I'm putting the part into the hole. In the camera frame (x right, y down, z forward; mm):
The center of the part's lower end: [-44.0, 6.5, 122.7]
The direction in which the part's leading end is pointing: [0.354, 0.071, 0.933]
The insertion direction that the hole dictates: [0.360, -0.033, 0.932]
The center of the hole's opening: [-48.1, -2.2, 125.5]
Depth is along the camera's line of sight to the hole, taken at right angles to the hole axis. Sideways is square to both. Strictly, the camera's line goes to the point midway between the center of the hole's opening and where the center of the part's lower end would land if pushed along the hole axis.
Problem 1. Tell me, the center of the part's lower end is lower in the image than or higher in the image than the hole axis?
lower
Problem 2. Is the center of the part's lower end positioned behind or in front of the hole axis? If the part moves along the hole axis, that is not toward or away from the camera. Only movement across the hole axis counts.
in front
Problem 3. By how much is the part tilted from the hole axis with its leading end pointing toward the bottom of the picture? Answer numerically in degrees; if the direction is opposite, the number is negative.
+6
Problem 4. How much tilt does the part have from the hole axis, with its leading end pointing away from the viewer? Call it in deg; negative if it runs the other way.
+1
